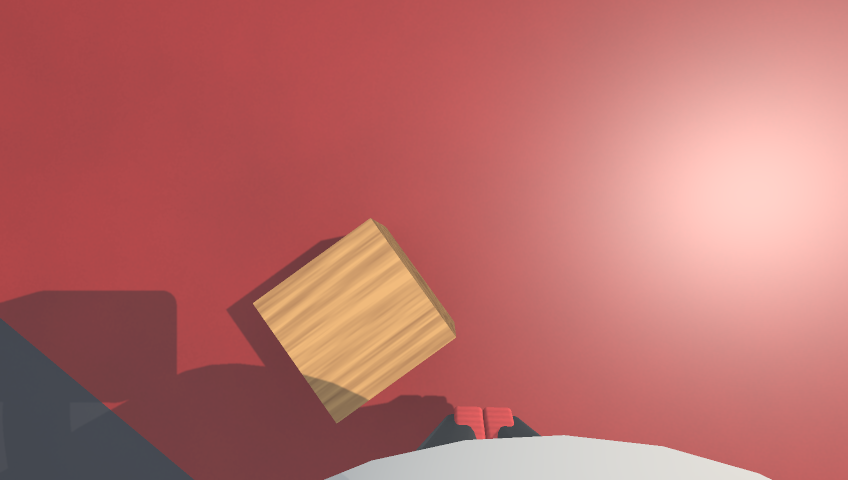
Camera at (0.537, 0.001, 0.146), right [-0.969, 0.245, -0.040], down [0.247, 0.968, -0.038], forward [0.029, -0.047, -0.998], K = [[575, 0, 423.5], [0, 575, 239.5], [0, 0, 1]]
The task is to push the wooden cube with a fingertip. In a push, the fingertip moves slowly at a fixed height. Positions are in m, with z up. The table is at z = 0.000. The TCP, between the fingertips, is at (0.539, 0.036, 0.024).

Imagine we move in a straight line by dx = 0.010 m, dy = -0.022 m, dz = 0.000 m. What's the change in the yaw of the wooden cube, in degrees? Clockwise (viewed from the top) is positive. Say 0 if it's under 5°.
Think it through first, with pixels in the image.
The push goes from (482, 423) to (411, 333).
In the image, it goes mostly up.
The center of mass is at (364, 313). Projected to the push's height, it's at (358, 317).
The push's line passes right of the center of mass.
Pushing up, right of the center of mass, turns it counterclockwise.
Answer: -9
